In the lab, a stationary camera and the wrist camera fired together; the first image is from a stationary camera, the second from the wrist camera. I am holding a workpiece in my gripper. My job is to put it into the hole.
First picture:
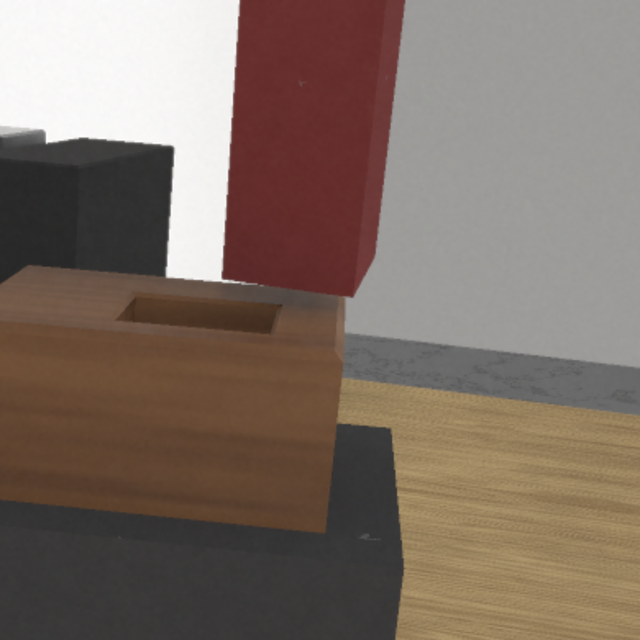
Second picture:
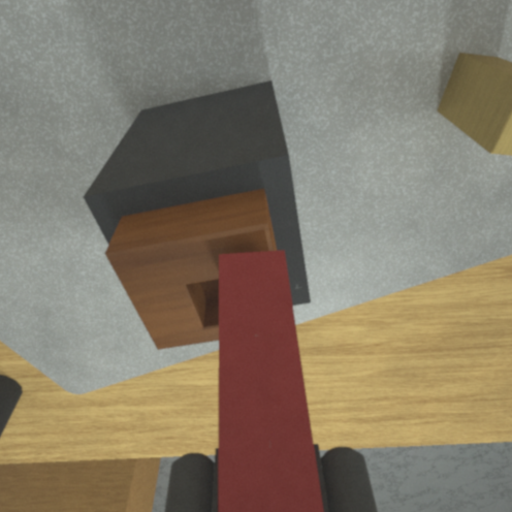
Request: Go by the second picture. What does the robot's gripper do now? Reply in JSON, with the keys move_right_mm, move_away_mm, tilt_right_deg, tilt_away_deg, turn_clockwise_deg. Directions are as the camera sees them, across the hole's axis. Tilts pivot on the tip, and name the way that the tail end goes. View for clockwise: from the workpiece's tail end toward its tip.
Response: {"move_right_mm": -10.1, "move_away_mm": 18.6, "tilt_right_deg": -2, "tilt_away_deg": -10, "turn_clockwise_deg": -9}

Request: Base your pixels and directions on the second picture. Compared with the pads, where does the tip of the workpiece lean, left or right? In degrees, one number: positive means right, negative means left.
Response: -2

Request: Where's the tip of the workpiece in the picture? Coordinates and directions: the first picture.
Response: [300, 267]

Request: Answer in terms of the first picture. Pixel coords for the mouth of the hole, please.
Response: [199, 311]

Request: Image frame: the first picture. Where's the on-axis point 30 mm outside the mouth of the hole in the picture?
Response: [214, 107]

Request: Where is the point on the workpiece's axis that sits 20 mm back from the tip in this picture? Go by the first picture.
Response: [311, 142]

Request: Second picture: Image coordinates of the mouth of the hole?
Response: [223, 303]

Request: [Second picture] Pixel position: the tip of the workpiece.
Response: [253, 274]

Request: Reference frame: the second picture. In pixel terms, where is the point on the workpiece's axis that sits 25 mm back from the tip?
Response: [257, 337]

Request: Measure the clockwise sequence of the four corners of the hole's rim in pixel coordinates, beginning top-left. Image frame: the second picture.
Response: [185, 285], [247, 275], [259, 319], [203, 328]

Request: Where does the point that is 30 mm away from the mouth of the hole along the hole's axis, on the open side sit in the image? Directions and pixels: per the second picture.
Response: [220, 367]

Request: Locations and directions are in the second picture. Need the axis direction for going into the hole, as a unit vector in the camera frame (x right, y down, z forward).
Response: [-0.02, -0.64, 0.77]

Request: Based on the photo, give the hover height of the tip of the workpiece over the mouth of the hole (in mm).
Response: 5.5 mm

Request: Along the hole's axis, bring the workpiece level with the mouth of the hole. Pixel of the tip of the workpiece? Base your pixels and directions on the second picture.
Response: [252, 264]

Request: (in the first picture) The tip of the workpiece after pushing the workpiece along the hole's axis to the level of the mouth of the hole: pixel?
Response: [297, 301]

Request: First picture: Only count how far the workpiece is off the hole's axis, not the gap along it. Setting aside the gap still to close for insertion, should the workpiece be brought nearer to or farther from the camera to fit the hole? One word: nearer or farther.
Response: nearer
